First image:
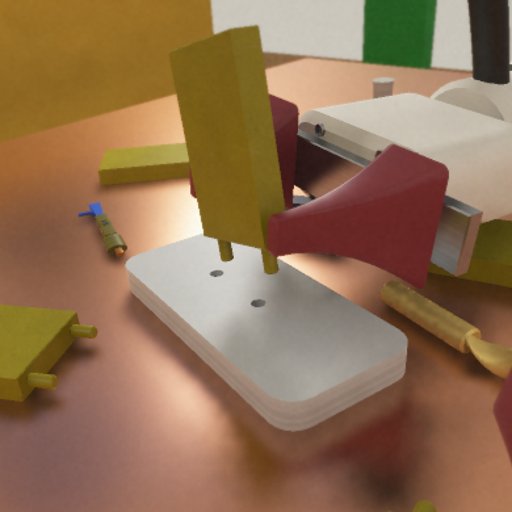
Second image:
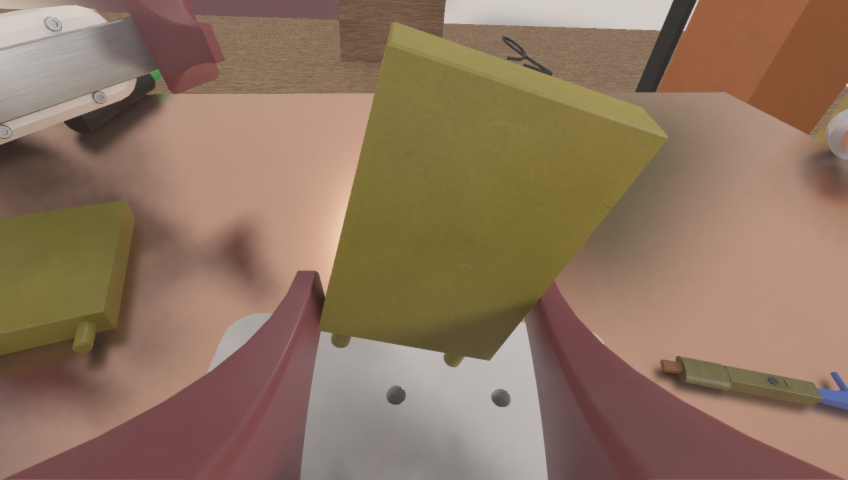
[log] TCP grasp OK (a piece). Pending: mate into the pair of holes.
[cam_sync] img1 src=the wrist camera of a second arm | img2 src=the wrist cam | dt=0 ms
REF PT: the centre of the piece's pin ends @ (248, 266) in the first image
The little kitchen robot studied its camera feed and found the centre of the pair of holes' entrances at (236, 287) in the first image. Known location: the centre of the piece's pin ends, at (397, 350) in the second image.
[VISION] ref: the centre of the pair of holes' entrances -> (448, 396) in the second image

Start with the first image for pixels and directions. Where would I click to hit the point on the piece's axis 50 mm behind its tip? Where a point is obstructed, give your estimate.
(223, 120)
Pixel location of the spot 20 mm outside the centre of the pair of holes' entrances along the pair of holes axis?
(232, 241)
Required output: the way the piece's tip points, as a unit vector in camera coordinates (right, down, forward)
[0.17, 0.93, 0.34]
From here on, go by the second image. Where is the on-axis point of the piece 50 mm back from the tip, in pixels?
(468, 207)
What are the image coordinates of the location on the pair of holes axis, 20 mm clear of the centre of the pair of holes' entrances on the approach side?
(457, 356)
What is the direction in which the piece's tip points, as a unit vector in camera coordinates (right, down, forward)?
[-0.30, 0.70, 0.64]
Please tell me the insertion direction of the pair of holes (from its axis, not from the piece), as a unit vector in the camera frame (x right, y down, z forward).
[-0.08, 0.76, 0.65]
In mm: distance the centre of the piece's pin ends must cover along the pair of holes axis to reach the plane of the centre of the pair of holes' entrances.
16.8 mm
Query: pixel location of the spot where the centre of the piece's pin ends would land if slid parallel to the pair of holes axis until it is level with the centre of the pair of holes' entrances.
(395, 384)
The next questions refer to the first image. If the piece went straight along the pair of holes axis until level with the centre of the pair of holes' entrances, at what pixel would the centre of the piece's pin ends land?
(251, 306)
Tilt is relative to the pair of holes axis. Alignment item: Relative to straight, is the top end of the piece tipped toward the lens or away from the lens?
The top end is tipped 12.5° away from the lens.
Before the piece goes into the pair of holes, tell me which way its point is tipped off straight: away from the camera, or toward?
Toward
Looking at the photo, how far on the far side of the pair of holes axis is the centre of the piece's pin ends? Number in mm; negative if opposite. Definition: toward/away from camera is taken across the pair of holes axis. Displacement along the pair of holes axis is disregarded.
-14.9
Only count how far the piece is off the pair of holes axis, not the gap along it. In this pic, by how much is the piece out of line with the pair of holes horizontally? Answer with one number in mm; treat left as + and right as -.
-5.1 mm
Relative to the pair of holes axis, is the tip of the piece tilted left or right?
Right
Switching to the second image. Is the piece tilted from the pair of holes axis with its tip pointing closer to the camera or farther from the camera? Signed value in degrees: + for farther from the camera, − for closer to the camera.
+0.1
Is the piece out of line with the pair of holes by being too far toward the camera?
No
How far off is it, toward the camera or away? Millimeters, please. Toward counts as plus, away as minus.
-1.1 mm
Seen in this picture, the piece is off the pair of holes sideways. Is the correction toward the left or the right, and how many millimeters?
Toward the right, 15.7 mm
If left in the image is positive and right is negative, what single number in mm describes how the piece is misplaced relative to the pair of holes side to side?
+15.7 mm
